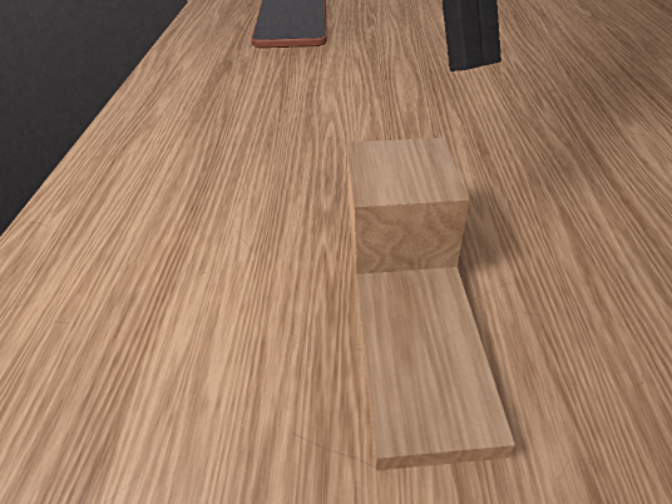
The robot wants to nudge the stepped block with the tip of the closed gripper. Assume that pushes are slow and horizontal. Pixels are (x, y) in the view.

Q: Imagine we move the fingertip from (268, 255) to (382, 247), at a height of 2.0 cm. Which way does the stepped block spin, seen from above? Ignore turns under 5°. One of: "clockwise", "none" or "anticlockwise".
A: none
